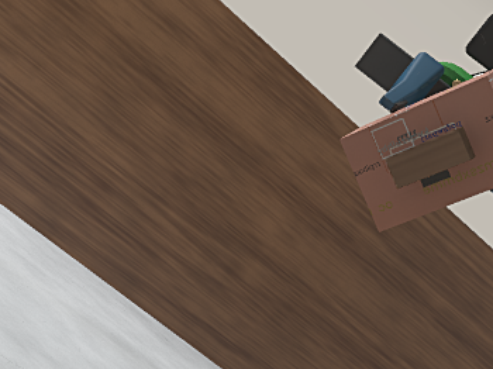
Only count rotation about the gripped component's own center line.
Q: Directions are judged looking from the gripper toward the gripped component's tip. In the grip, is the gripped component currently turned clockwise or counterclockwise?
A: counterclockwise
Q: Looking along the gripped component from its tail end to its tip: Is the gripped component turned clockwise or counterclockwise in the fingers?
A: counterclockwise
